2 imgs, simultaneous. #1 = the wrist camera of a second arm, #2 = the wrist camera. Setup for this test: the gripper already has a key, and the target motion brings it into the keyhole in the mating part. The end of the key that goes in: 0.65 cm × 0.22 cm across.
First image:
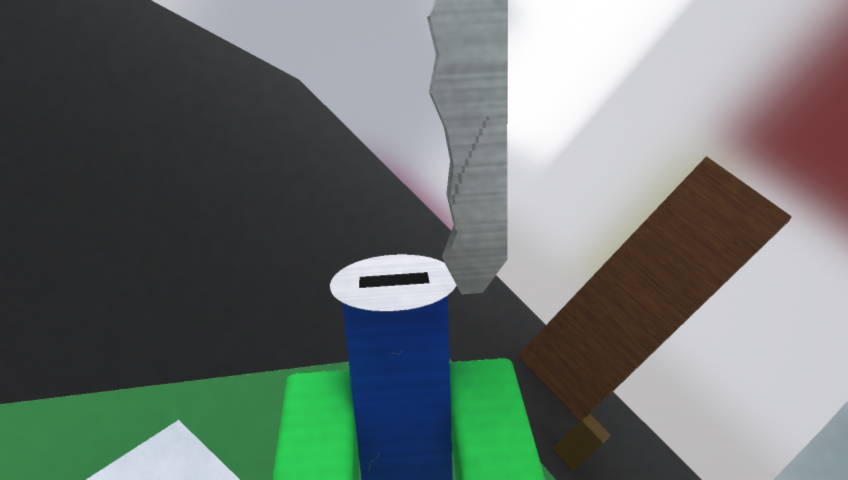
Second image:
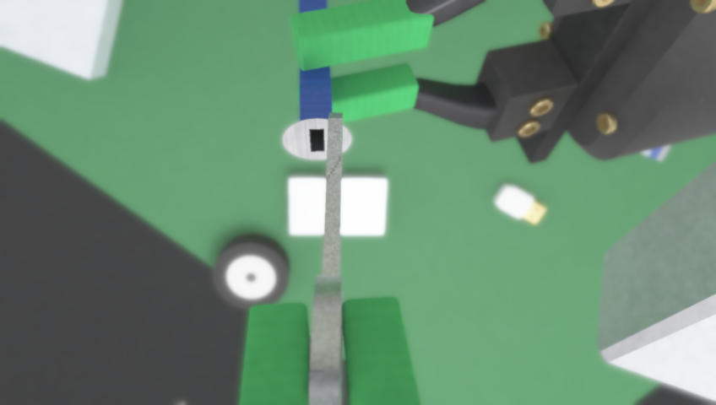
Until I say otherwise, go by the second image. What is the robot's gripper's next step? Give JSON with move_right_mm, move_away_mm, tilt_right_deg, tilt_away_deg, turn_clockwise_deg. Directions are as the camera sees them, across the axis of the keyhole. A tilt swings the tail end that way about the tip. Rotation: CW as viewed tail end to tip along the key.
{"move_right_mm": -3.5, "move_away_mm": 6.9, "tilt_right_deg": 4, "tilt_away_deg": 0, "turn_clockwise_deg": 2}
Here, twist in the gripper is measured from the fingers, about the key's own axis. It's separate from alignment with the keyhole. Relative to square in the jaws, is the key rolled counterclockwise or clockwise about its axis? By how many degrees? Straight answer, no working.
counterclockwise, 2°
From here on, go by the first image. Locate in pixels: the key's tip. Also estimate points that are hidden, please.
(469, 288)
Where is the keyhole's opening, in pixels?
(394, 280)
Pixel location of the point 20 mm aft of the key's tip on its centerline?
(465, 62)
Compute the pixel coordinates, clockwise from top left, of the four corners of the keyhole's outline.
(359, 277), (427, 272), (429, 283), (358, 288)
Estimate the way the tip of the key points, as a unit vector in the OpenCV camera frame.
[0.05, 0.94, 0.33]
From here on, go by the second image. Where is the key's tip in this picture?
(336, 116)
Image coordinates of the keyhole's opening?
(317, 140)
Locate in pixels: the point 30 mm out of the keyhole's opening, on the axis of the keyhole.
(321, 302)
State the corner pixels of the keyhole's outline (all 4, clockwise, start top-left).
(309, 128), (324, 128), (324, 151), (310, 151)
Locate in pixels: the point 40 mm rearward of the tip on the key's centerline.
(328, 363)
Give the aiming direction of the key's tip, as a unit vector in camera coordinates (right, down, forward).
[0.01, -0.88, 0.47]
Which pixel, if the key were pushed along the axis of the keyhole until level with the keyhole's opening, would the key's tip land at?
(336, 115)
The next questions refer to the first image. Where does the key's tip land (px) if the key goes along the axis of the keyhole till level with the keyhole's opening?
(469, 291)
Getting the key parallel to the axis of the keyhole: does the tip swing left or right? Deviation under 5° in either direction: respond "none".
none
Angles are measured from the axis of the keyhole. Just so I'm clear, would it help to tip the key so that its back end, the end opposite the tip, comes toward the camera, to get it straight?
Yes
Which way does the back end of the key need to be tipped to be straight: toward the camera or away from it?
The back end needs to be tipped toward the camera.
